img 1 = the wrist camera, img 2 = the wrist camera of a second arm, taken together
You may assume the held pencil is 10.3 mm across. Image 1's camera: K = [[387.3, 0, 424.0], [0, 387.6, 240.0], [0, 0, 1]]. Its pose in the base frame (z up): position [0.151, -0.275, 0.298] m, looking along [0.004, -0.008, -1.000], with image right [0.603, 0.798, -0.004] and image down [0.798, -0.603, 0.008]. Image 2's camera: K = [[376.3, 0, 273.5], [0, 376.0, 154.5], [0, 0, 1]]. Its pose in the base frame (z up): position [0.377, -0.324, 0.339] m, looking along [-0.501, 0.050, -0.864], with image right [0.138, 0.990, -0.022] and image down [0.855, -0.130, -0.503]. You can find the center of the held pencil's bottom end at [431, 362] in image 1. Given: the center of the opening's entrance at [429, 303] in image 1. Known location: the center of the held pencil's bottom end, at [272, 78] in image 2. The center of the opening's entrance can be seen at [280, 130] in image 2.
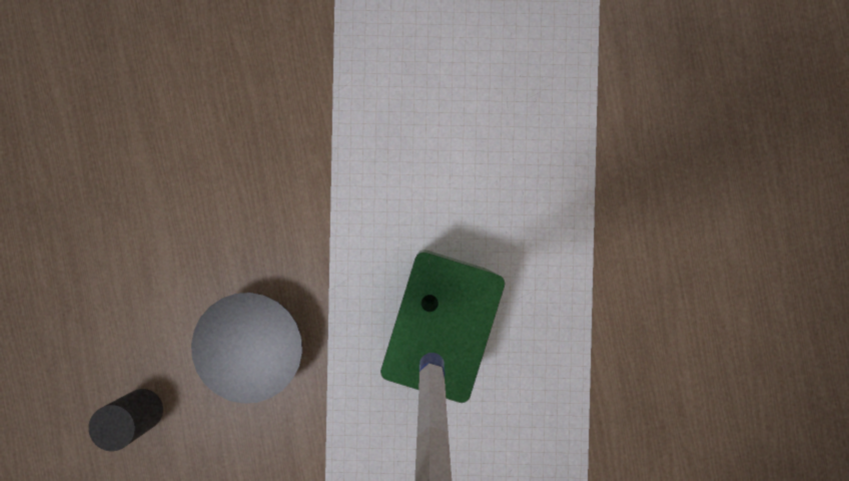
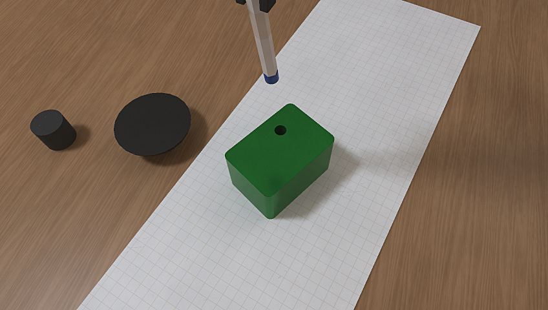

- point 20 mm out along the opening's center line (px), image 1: [430, 309]
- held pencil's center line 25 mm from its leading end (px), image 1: [432, 396]
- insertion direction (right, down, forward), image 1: [0.00, -0.01, 1.00]
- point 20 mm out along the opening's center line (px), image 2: [280, 117]
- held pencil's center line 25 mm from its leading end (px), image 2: [267, 57]
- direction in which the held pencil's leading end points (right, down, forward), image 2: [0.11, 0.37, 0.92]
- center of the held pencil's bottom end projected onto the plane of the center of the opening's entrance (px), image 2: [274, 139]
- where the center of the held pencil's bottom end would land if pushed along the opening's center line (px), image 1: [429, 321]

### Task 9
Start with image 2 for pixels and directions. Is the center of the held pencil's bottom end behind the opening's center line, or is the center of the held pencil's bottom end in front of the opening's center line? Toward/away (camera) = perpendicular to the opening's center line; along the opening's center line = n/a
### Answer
in front

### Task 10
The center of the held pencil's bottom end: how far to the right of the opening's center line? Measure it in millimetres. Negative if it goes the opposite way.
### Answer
-5.7

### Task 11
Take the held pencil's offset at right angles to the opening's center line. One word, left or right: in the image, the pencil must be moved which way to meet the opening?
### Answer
right

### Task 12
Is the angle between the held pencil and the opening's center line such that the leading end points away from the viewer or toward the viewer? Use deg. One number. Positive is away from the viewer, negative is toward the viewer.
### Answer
+8.2

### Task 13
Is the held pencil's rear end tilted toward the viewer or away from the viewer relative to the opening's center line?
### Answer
toward

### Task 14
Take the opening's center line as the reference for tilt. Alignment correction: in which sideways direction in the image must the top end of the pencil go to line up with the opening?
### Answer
Right
